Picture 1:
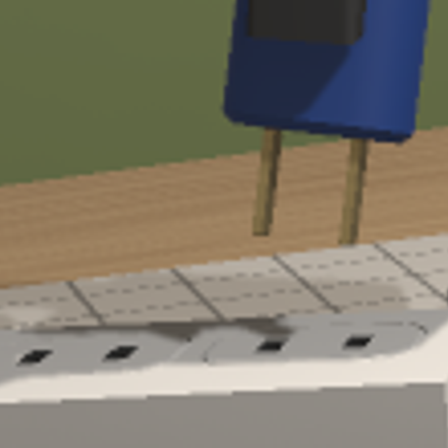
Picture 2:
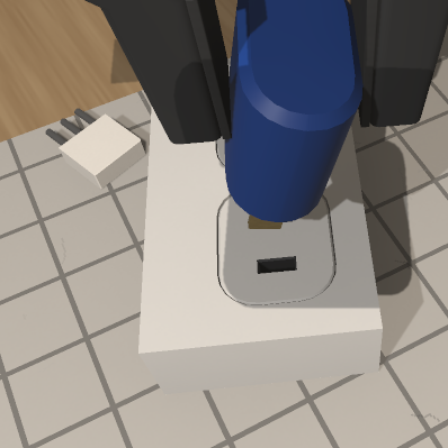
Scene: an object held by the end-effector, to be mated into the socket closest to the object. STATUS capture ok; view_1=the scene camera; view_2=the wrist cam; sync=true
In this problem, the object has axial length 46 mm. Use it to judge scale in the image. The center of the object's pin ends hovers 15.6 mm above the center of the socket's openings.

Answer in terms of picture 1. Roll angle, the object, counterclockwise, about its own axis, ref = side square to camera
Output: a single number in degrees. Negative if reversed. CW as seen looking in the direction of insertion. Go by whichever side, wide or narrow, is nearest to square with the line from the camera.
-11

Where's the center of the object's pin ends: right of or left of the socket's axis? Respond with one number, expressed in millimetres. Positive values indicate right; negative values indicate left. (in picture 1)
-0.1

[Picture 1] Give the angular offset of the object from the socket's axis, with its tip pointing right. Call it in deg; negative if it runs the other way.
-12

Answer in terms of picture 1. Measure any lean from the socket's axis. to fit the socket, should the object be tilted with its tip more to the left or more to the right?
right

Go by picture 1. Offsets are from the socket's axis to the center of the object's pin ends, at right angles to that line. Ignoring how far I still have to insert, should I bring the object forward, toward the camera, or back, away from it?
I should bring it back.

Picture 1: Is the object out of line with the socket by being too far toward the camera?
Yes

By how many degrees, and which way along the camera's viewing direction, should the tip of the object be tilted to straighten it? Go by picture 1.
10° away from the camera

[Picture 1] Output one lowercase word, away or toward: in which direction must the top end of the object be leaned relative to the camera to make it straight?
toward

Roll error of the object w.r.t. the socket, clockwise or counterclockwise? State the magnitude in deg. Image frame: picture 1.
0°
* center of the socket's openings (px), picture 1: (314, 343)
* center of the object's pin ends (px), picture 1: (304, 241)
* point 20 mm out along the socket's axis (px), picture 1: (301, 210)
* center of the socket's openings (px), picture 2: (275, 240)
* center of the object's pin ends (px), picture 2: (262, 197)
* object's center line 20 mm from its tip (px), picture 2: (276, 142)
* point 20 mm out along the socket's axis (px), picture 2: (265, 182)
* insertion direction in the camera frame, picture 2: [0.00, 0.52, 0.85]
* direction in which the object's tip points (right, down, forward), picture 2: [-0.23, 0.38, 0.90]
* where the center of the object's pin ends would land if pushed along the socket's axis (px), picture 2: (270, 241)
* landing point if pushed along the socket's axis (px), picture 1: (313, 345)
